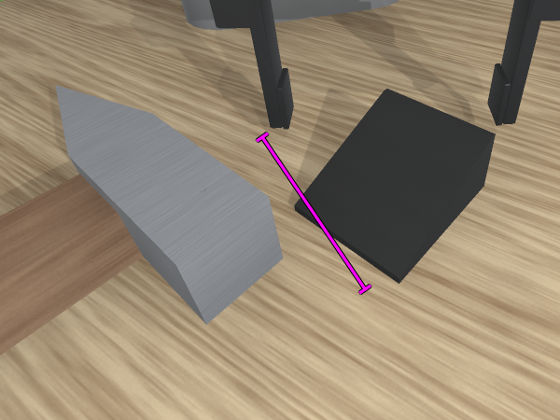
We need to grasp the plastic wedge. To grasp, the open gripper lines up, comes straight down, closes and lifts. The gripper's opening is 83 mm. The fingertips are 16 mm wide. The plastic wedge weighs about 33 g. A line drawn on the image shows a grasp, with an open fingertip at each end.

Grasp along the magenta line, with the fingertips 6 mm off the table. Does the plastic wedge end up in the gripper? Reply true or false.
false
